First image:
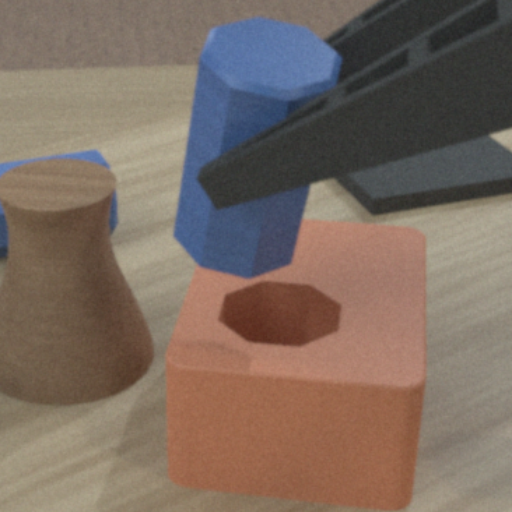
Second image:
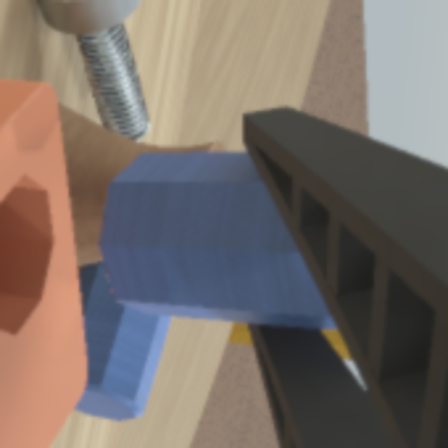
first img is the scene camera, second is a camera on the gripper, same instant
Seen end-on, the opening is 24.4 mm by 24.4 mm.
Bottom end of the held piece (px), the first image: [235, 239]
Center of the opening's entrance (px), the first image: [280, 312]
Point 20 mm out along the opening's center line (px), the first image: [283, 226]
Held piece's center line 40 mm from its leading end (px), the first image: [269, 69]
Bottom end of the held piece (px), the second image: [138, 233]
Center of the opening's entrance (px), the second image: [20, 256]
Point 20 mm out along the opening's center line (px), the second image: [139, 273]
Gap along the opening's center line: 17 mm
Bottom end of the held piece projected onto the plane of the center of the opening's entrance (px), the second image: [43, 221]
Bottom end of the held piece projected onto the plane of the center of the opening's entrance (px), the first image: [234, 310]
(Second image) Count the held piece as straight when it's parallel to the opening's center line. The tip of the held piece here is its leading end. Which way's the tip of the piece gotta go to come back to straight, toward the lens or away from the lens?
Toward
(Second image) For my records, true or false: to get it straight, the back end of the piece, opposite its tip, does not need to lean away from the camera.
False
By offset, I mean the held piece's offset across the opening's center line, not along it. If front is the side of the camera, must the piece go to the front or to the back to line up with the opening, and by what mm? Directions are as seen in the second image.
To the front, 7 mm.
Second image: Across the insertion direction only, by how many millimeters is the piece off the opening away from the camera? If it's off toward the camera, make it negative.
+7 mm
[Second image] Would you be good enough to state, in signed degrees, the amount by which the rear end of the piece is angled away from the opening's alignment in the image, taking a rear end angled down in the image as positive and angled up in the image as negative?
-4°
